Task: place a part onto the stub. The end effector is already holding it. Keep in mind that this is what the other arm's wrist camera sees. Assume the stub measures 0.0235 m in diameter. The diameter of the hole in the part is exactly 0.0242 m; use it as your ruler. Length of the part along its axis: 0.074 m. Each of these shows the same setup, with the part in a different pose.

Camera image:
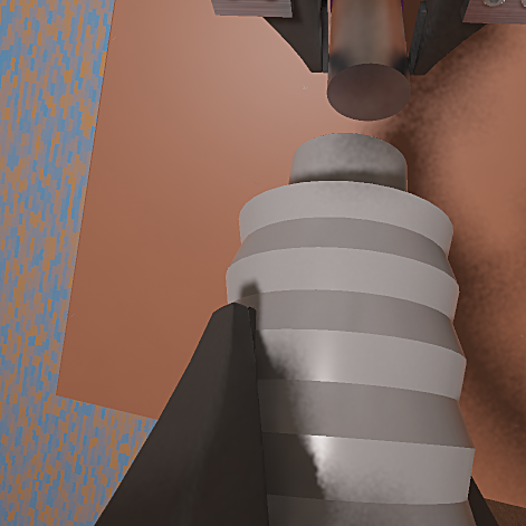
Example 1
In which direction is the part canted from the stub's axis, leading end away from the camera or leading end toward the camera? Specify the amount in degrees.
toward, 2 deg
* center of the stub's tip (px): (368, 94)

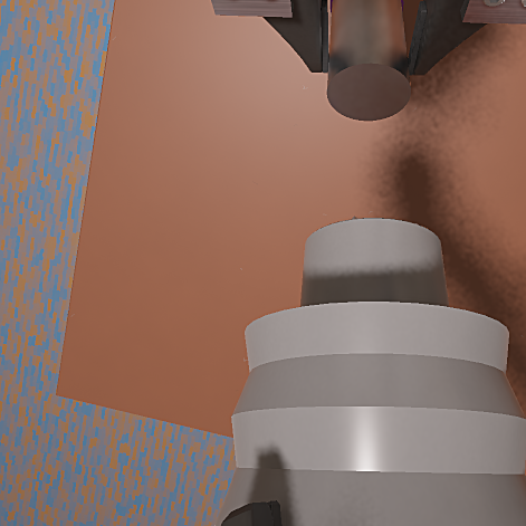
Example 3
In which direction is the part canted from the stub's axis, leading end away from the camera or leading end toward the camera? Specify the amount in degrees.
0 deg
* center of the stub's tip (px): (368, 94)

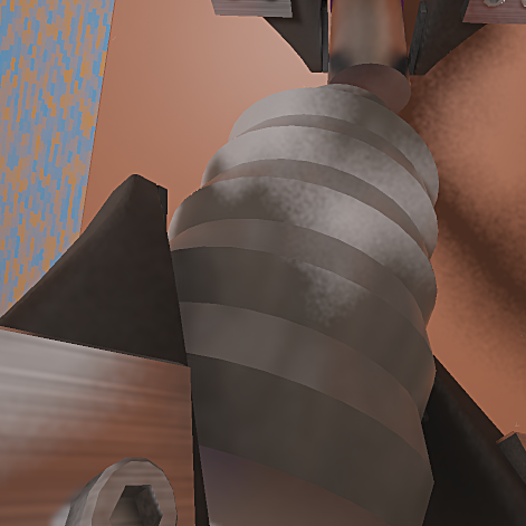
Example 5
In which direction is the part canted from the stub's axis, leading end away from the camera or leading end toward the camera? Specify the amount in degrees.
away, 15 deg
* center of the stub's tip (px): (368, 94)

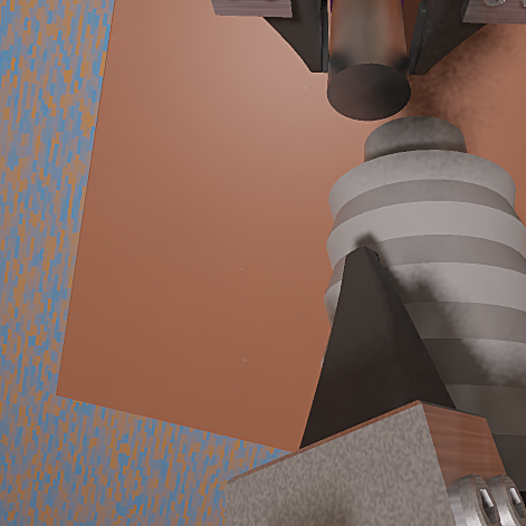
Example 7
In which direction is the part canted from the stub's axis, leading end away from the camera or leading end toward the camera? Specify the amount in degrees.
0 deg
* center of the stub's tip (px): (368, 94)
